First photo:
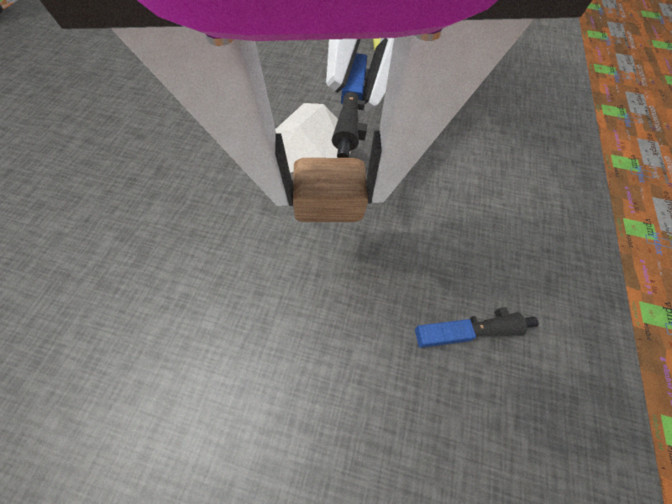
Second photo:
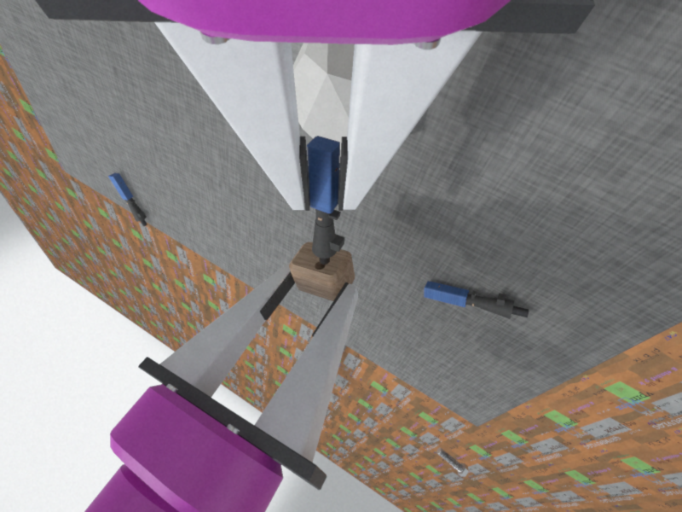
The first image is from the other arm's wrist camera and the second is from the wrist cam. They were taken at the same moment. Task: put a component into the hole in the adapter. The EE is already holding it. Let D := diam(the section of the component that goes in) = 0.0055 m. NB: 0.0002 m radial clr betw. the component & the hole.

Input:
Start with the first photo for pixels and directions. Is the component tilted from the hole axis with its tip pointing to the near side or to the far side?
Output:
Near side
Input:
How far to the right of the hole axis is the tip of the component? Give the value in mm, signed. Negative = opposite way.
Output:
3.2
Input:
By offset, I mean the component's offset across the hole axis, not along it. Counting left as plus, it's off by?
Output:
-3.2 mm
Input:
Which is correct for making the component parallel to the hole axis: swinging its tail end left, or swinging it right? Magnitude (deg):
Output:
Left, 9.0°
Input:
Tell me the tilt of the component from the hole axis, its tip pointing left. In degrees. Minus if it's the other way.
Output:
9.0
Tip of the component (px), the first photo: (342, 157)
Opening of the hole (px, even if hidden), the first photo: (335, 163)
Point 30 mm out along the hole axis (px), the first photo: (333, 111)
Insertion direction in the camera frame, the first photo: [0.04, 0.93, -0.36]
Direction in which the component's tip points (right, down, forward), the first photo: [-0.12, 0.90, -0.41]
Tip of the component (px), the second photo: (324, 260)
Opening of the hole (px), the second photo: (320, 265)
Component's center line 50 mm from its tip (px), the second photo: (324, 179)
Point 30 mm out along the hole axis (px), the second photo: (308, 223)
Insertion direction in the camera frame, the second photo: [0.13, 0.66, 0.74]
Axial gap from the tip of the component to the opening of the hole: 4.3 mm
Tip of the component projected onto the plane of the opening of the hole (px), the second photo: (326, 266)
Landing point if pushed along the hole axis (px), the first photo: (343, 164)
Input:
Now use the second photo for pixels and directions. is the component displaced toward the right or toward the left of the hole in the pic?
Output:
toward the right
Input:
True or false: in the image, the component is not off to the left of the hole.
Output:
True
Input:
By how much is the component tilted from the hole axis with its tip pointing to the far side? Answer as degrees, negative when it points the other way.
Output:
3.7
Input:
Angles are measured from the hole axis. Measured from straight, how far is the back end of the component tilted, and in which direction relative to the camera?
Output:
3.7°, toward the camera
